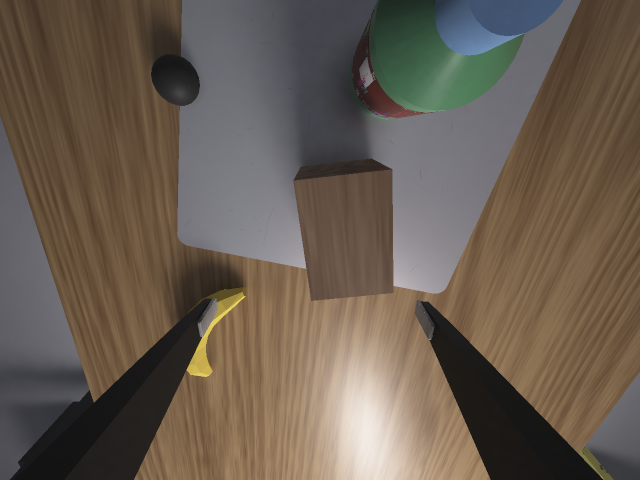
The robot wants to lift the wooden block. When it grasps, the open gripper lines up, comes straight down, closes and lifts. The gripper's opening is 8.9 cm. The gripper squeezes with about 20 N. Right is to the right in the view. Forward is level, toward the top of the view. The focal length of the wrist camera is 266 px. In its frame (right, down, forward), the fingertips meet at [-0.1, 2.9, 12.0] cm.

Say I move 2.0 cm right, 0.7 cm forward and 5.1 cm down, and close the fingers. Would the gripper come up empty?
Yes.

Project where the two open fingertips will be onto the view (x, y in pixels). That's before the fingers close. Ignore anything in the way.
[278, 245] and [422, 247]

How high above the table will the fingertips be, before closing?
6.8 cm

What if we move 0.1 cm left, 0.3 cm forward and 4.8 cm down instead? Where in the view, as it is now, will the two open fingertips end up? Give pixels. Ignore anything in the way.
[243, 251] and [388, 254]

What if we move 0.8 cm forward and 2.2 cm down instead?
[230, 264] and [403, 266]

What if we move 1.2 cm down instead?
[226, 289] and [407, 291]

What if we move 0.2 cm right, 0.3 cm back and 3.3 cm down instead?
[242, 273] and [399, 275]

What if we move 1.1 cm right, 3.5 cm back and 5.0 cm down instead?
[268, 302] and [400, 304]

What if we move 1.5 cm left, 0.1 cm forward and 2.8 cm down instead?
[208, 271] and [371, 273]

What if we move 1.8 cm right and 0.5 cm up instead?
[256, 310] and [461, 313]

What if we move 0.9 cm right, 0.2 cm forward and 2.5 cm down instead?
[251, 271] and [417, 274]
